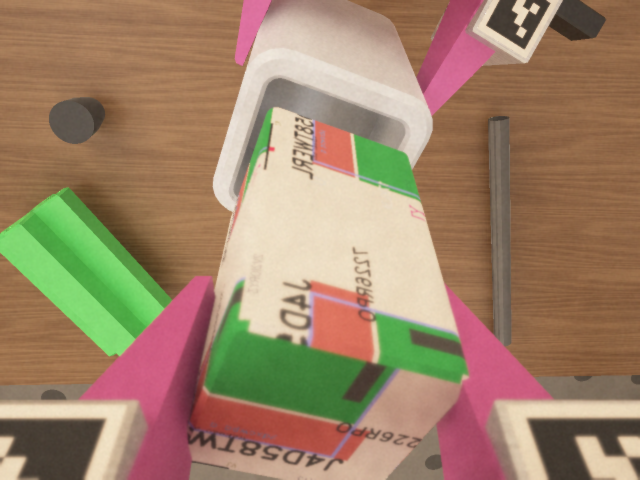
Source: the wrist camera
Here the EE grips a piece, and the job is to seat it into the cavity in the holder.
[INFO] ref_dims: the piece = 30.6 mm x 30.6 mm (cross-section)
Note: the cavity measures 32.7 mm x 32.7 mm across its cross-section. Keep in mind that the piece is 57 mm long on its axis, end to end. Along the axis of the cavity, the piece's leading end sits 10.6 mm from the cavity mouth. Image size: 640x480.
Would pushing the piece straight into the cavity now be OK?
Yes. It's lined up and straight, so guide it straight in.
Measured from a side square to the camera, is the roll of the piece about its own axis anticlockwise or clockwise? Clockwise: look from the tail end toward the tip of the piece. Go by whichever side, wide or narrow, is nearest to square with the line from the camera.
clockwise
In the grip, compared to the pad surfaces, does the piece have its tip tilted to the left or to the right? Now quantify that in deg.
0.0°
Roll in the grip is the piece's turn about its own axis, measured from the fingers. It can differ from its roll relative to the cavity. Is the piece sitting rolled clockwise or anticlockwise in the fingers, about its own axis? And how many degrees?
clockwise, 20.8°
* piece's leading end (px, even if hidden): x=316, y=189
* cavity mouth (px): x=316, y=164
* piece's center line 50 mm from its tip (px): x=315, y=380
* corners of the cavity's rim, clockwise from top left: x=270, y=75, x=411, y=127, x=352, y=236, x=229, y=198
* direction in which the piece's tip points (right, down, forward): [0.00, -0.62, 0.79]
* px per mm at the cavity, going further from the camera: 3.8
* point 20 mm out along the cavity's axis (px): x=316, y=213
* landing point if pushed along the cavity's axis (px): x=316, y=164
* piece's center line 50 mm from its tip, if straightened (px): x=315, y=380
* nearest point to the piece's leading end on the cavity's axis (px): x=316, y=189
